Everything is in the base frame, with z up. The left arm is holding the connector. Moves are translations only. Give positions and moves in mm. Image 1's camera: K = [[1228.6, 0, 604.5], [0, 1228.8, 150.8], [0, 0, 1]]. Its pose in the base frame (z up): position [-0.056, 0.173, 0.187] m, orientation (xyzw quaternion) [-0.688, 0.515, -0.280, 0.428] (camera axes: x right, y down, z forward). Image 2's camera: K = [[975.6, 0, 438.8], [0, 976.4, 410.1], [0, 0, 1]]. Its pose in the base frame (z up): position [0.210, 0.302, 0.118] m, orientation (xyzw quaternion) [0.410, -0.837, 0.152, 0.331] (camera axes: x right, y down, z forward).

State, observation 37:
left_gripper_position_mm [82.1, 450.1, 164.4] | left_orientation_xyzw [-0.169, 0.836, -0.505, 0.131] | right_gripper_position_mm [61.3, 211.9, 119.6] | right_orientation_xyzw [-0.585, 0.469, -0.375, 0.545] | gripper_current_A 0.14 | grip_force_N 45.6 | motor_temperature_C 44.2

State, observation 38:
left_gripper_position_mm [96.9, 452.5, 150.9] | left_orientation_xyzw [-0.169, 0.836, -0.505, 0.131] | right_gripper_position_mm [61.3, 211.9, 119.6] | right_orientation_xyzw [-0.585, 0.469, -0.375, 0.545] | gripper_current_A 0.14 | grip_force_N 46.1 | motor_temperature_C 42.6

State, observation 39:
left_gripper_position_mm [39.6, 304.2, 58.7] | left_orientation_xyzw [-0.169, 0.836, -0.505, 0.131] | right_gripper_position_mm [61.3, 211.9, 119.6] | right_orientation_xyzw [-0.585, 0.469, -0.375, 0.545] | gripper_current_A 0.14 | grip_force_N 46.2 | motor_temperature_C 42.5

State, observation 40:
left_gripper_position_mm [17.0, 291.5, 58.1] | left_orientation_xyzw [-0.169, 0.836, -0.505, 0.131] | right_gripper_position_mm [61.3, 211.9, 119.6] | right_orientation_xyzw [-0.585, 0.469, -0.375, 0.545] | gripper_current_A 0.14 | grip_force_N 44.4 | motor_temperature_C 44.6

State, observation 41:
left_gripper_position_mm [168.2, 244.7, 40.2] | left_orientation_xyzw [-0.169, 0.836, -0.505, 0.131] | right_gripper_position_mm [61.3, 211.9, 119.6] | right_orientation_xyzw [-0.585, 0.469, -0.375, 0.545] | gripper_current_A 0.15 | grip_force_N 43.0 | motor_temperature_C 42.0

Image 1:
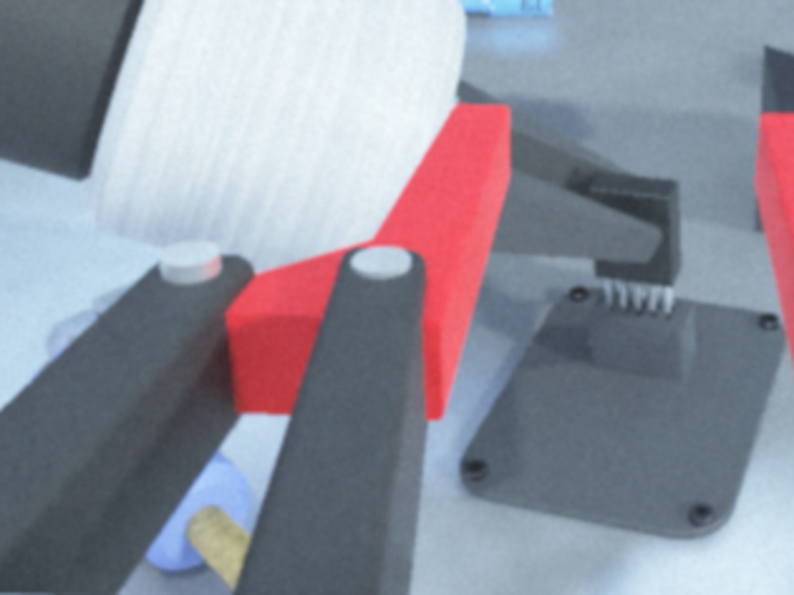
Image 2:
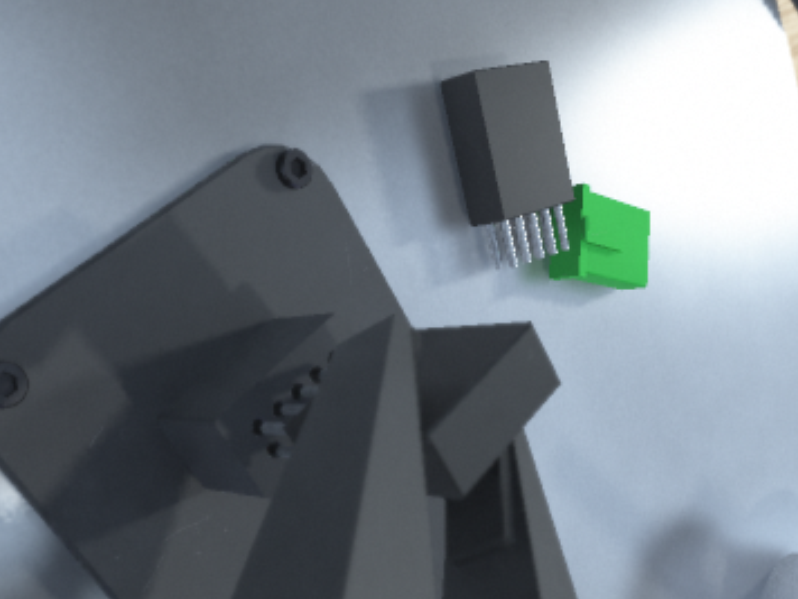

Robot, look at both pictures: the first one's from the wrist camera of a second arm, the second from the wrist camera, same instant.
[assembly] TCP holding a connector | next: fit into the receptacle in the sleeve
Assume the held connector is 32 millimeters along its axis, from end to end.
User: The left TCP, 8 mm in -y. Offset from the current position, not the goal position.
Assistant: [0.0, -8.0, 0.0]

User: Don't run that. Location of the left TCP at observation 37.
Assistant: [82.1, 450.1, 164.4]

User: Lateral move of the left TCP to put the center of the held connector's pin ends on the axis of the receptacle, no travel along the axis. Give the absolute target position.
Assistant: [168.1, 244.5, 40.2]

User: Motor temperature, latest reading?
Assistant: 42.0 C
